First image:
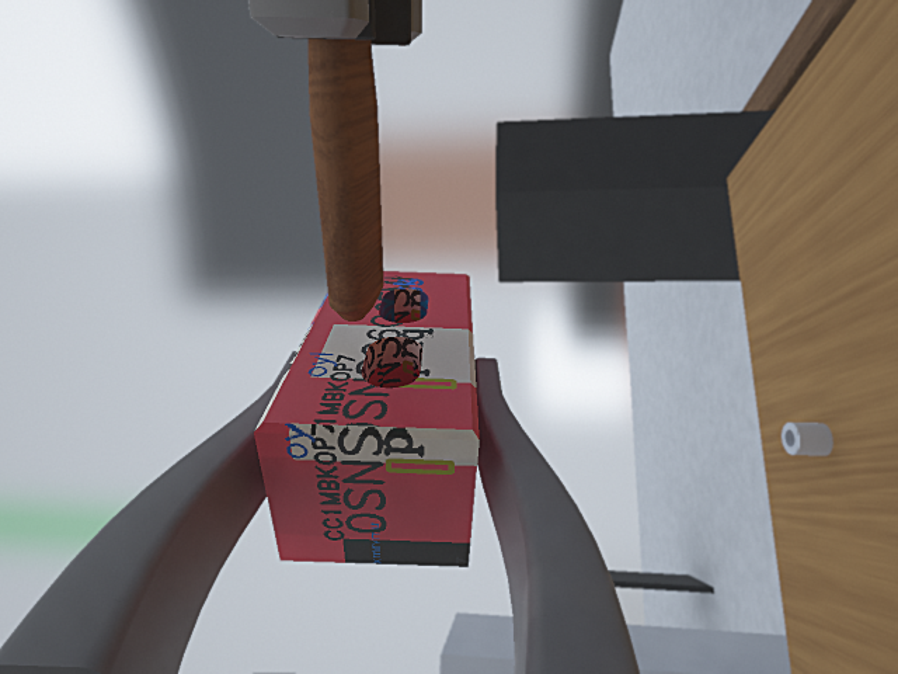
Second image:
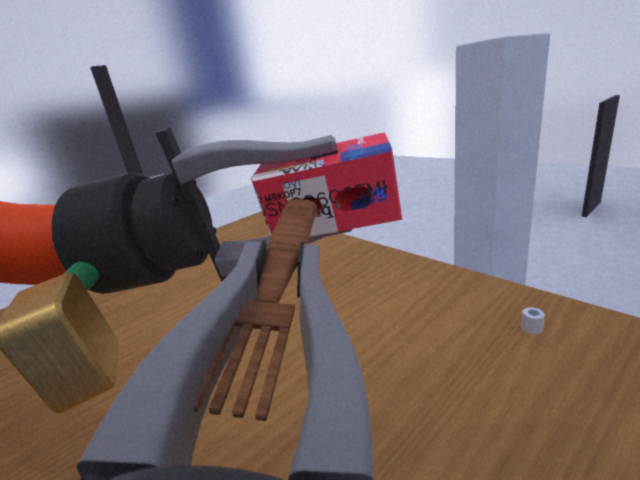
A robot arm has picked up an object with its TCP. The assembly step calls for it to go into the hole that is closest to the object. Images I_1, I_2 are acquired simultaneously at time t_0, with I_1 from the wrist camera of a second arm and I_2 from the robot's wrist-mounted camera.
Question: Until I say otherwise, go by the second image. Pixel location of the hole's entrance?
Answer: (303, 209)
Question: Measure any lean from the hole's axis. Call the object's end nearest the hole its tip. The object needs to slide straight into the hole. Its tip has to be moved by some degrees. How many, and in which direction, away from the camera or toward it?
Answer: 2 degrees, away from the camera.
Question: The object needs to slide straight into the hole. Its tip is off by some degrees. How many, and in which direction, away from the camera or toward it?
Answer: 2 degrees, toward the camera.
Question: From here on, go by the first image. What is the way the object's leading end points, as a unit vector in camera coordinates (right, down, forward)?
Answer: [-0.04, 0.84, 0.55]
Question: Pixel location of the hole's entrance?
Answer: (393, 360)
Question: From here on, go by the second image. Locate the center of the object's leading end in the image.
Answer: (302, 203)
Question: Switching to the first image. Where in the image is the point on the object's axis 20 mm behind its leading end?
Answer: (352, 217)
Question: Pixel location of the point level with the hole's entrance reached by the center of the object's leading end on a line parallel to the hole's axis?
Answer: (361, 353)
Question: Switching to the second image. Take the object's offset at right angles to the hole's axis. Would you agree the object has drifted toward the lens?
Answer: Yes
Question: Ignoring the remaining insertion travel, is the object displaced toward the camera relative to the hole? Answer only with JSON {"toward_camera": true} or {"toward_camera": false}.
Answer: {"toward_camera": true}
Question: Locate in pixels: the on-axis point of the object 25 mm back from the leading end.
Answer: (294, 227)
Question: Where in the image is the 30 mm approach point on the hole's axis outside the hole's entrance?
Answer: (297, 235)
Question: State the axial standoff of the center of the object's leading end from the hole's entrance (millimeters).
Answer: 10.6
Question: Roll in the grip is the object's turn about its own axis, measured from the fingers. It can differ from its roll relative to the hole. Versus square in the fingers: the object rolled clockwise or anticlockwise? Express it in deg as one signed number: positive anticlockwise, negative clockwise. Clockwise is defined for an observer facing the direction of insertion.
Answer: 0
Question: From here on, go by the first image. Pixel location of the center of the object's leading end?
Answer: (358, 310)
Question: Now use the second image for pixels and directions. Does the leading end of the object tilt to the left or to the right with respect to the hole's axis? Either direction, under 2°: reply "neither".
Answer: right
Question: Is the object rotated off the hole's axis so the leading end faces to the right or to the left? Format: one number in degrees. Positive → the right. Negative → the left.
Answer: 3
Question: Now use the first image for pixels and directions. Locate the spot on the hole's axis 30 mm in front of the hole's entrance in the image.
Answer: (390, 223)
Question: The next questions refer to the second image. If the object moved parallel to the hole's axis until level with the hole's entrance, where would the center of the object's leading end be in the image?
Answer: (304, 195)
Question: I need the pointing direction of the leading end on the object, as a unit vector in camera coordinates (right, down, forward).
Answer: [0.11, -0.50, 0.86]
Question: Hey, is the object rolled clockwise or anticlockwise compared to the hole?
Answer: clockwise
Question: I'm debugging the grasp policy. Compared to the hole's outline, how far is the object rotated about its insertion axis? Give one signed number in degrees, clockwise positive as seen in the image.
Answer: 16°
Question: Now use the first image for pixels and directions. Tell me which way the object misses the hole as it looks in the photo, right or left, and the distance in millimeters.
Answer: Left, 6.8 millimeters
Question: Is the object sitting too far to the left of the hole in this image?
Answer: Yes
